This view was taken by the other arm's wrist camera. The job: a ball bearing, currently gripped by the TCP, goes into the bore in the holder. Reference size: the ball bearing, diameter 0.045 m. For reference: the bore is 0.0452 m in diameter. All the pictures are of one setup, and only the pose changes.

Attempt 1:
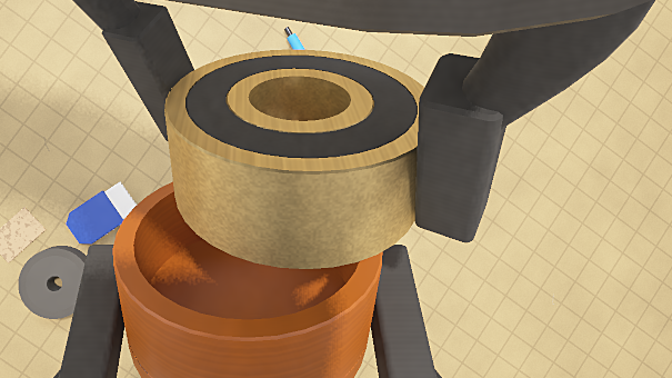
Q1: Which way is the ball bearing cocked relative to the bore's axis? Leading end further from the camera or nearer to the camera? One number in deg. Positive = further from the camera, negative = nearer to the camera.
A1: 3
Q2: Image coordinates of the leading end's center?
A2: x=294, y=181
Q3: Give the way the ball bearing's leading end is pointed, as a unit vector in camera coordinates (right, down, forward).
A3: [0.01, 0.83, 0.56]

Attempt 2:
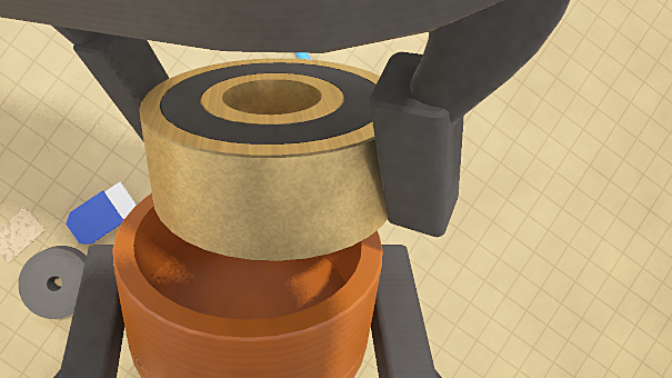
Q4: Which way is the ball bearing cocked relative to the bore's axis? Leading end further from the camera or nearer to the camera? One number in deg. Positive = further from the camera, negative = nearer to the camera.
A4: -2
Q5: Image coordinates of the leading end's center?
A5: x=272, y=183
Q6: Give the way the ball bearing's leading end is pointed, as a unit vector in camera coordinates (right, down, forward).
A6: [0.04, 0.87, 0.48]

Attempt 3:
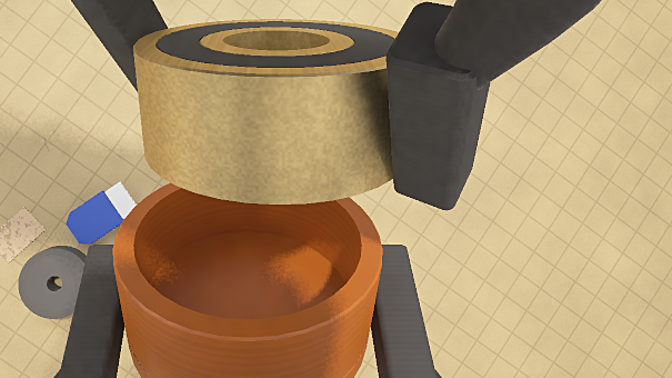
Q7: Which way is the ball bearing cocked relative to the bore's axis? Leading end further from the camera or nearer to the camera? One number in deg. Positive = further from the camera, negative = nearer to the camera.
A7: -5
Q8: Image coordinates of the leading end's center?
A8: x=274, y=141
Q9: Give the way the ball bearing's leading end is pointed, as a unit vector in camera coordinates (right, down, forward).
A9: [0.01, 0.91, 0.42]

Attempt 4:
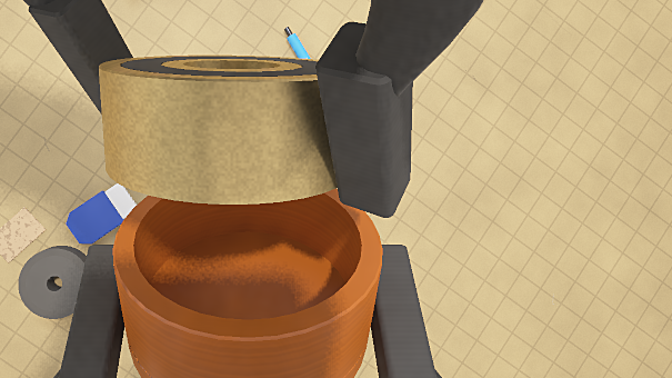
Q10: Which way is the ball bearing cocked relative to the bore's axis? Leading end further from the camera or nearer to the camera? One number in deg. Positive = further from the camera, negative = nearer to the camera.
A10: -14
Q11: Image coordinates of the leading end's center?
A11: x=231, y=160
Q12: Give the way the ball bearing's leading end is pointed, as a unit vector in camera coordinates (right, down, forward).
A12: [-0.02, 0.96, 0.29]
